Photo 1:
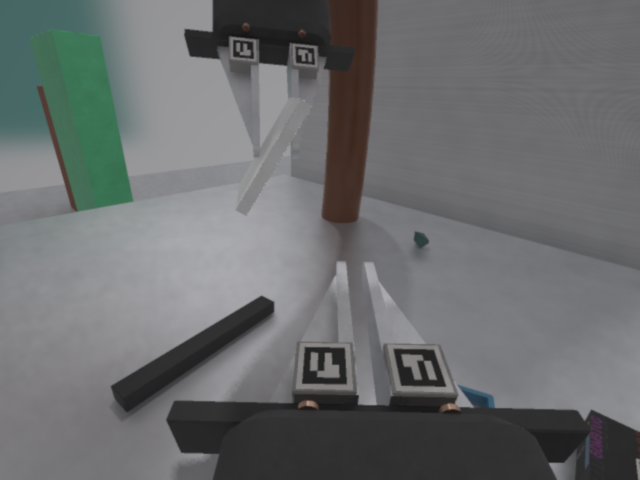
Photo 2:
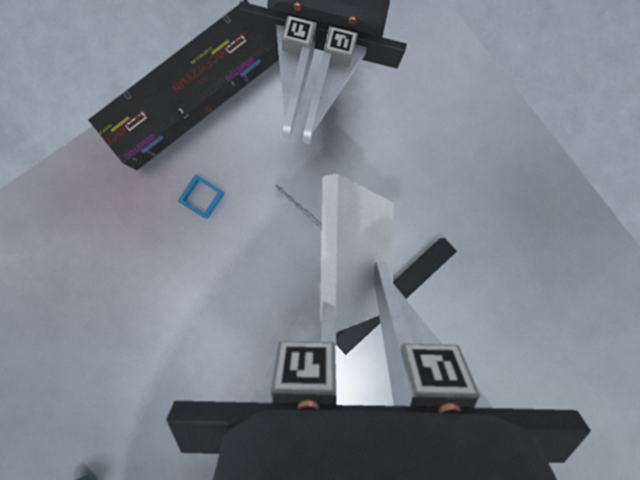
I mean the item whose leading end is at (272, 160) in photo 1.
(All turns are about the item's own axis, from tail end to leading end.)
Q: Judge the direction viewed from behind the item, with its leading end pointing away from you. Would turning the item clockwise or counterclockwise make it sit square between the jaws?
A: clockwise
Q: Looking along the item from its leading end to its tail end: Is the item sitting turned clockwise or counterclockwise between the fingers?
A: clockwise
